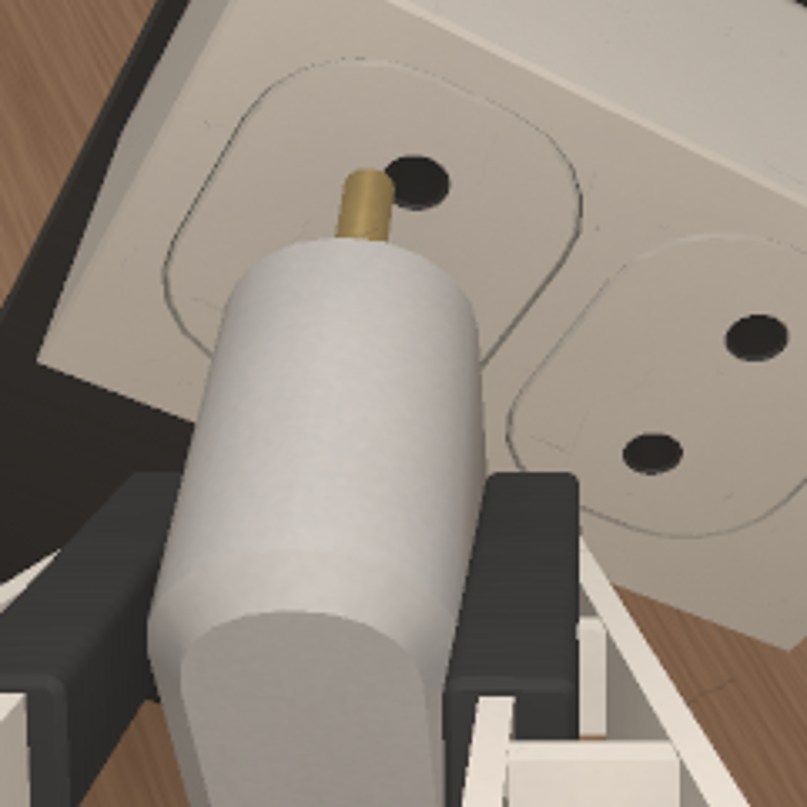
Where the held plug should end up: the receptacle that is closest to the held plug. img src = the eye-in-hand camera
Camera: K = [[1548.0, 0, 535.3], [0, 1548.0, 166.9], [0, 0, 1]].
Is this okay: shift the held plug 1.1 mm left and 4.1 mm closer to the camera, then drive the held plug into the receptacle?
Not yet. That move goes the wrong way. Roll the held plug 32° clockwise, as seen from its rear end. Move the held plug 1.1 mm left and 4.1 mm farther from the camera. Then guide it straight in.

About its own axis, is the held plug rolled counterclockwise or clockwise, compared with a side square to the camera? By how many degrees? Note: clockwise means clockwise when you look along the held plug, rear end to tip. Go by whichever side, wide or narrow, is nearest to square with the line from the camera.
10° counterclockwise

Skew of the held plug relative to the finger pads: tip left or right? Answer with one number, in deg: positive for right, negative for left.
-1

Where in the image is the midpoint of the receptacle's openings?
(369, 252)

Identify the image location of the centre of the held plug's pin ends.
(378, 270)

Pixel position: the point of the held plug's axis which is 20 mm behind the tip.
(357, 433)

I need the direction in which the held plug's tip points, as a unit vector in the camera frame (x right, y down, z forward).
[0.00, -0.59, 0.81]

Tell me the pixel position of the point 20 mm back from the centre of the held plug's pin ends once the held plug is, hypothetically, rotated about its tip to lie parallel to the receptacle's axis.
(357, 433)

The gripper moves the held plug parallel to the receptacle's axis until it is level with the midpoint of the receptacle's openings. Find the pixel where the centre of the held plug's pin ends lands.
(385, 220)
